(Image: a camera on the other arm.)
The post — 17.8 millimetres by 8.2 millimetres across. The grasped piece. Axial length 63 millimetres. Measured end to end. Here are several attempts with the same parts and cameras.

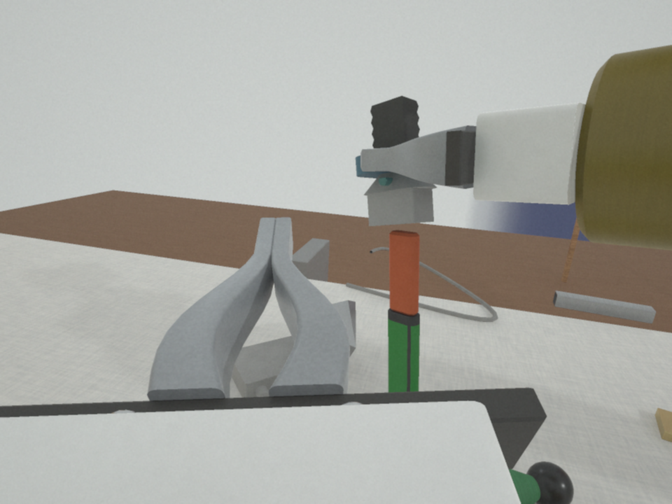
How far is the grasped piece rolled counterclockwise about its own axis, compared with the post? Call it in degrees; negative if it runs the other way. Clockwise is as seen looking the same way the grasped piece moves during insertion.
2
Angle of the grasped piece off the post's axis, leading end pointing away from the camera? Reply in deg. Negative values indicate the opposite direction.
-10
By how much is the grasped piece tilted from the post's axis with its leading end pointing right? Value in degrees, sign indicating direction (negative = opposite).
4
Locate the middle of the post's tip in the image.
(404, 231)
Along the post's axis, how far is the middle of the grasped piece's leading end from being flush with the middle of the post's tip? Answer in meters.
0.0043 m

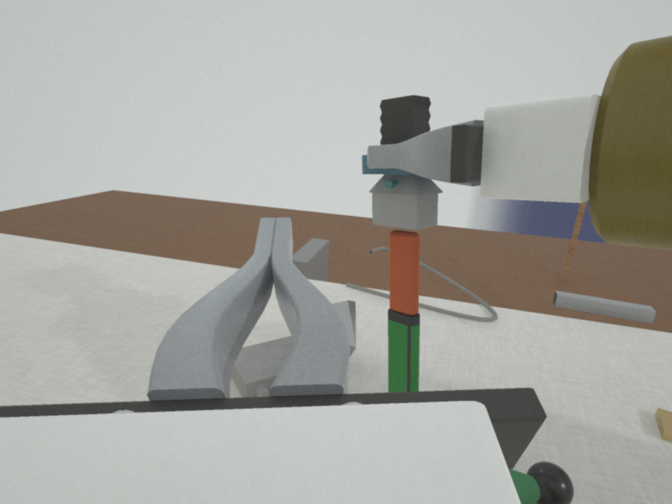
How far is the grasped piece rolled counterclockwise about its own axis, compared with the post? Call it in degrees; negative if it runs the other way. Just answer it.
0
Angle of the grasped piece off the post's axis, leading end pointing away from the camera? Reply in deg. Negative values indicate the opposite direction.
0
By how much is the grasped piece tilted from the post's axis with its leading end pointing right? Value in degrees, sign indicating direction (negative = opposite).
0
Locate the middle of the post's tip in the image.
(404, 231)
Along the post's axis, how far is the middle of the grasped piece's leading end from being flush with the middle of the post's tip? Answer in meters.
0.0040 m

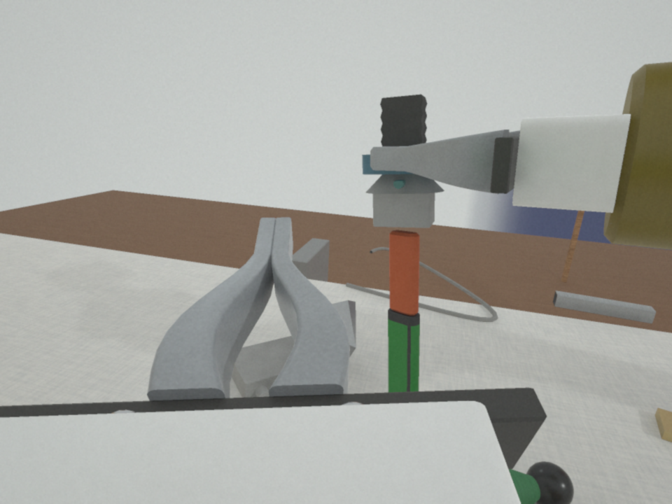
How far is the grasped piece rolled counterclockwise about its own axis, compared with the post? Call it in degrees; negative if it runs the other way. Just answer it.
24
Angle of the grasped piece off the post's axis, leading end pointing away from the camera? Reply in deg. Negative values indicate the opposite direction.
1
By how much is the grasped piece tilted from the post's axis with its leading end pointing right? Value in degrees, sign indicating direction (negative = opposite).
0
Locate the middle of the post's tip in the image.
(404, 231)
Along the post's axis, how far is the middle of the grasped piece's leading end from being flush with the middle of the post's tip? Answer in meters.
0.0043 m

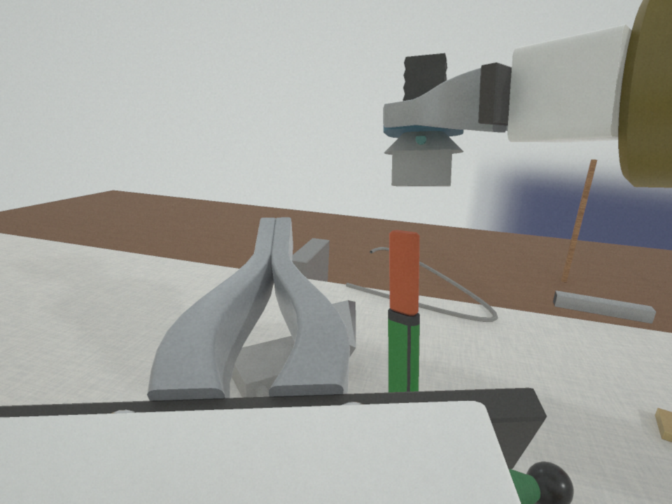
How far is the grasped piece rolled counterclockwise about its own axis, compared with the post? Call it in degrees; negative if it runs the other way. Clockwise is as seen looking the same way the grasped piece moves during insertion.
28
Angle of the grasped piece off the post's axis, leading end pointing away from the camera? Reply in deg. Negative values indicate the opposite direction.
-5
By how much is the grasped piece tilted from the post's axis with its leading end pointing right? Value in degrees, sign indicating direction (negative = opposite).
-1
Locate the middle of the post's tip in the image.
(404, 231)
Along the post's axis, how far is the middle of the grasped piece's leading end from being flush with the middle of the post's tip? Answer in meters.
0.0237 m

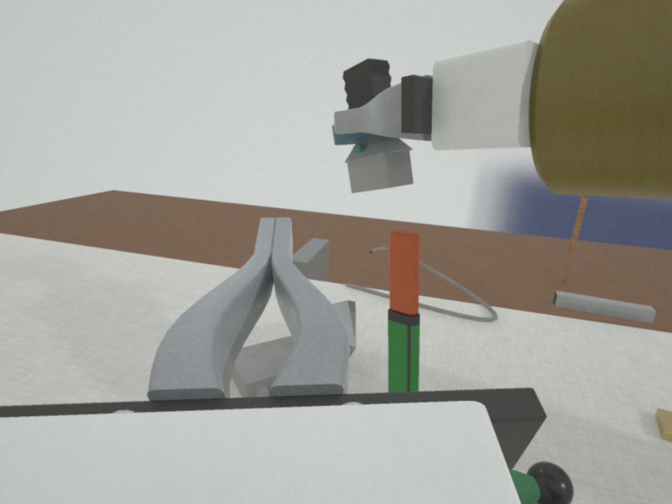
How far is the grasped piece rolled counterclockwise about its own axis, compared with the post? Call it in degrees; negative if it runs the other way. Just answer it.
-6
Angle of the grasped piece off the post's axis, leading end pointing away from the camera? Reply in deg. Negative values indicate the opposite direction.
-4
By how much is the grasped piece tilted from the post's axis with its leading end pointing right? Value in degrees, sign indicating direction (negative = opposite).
8
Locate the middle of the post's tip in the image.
(404, 231)
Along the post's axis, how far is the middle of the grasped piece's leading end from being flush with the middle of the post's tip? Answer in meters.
0.0227 m

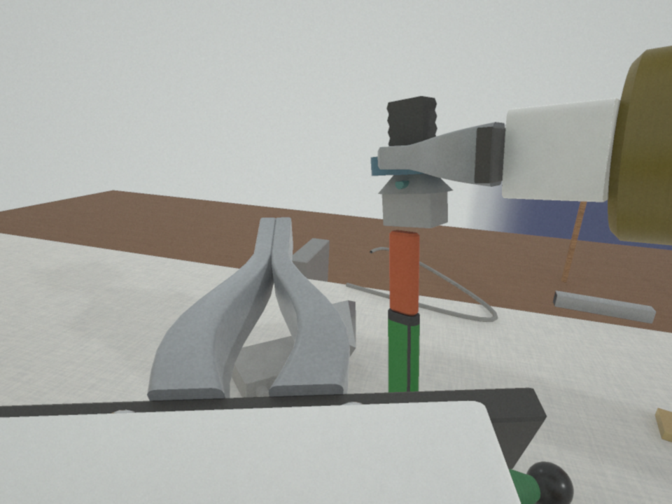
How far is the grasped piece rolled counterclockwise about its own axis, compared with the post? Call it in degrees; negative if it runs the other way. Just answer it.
4
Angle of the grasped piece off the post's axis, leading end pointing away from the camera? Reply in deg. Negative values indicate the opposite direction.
-1
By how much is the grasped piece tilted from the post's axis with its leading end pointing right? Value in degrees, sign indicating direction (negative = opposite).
2
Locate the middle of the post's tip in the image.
(404, 231)
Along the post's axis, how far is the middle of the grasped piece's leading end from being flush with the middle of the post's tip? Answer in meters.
0.0036 m

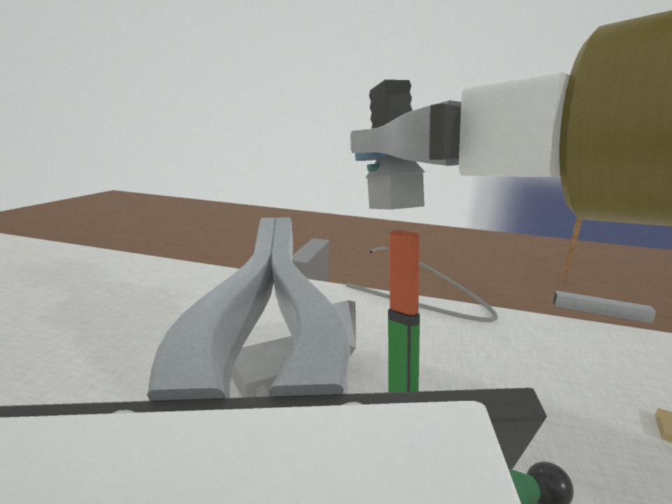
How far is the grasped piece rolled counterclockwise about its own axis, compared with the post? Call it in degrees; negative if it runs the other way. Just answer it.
-27
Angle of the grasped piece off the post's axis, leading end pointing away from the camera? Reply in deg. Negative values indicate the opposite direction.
-4
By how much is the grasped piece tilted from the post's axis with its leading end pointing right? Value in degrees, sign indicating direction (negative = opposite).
3
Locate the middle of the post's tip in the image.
(404, 231)
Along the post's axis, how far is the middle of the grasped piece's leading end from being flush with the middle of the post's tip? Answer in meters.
0.0125 m

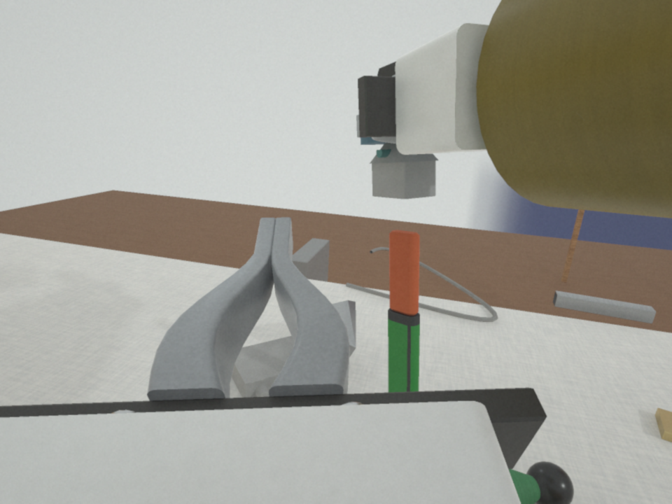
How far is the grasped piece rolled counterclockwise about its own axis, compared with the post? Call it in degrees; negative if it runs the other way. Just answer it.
-17
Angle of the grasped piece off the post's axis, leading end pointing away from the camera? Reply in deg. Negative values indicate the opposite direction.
-1
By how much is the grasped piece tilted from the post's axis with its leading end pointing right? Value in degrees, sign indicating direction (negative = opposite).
1
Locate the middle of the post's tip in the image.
(404, 231)
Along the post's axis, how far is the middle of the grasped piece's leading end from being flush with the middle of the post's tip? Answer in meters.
0.0192 m
